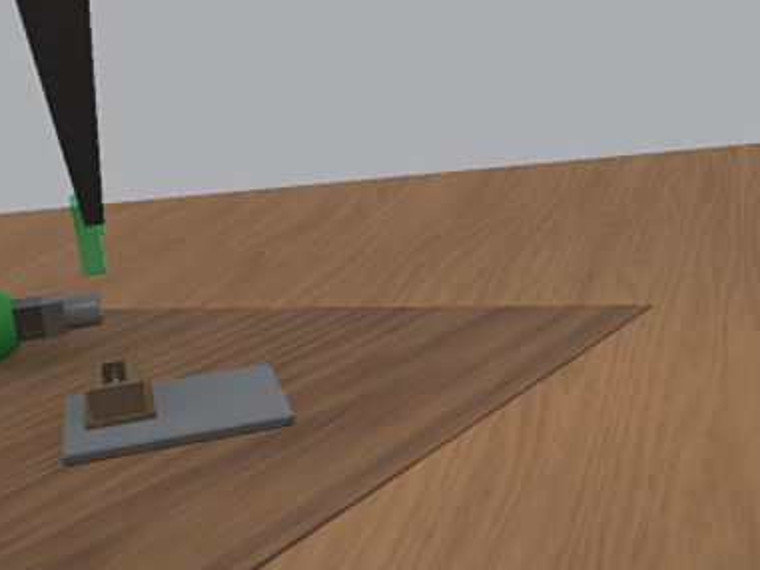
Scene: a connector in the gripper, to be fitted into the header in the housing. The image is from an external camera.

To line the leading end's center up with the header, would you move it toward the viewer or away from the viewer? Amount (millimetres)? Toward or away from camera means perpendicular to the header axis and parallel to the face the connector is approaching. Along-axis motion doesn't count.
Unclear from this view: somewhere between 2.0 mm toward and 9.0 mm away. A closer look or another angle would help.
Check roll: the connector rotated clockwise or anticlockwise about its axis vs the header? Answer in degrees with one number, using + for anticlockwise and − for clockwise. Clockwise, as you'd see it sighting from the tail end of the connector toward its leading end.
0
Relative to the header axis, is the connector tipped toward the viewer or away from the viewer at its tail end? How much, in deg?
0 deg
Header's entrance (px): [113, 372]
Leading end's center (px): [94, 267]
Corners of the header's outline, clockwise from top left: [101, 364], [124, 360], [126, 380], [102, 384]
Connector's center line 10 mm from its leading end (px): [87, 229]
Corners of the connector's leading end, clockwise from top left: [83, 261], [105, 258], [106, 273], [83, 276]
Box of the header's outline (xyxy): [101, 360, 126, 384]
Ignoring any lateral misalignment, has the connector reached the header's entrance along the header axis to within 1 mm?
No
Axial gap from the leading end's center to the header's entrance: 28.4 mm
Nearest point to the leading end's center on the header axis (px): [94, 267]
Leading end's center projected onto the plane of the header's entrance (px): [113, 372]
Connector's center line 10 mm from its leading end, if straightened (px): [87, 229]
